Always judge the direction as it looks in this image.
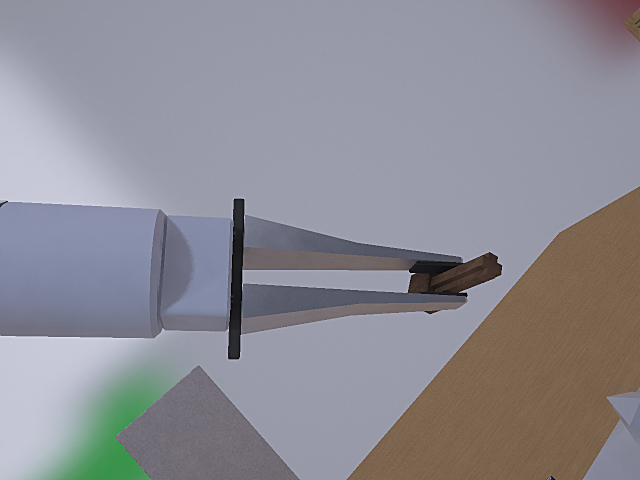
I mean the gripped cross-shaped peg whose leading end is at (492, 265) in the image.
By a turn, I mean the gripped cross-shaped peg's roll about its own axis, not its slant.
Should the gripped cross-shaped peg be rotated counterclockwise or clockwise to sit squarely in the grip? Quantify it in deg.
17.4° counterclockwise
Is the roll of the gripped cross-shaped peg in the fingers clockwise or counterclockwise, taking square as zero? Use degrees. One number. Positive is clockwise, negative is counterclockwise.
17.4
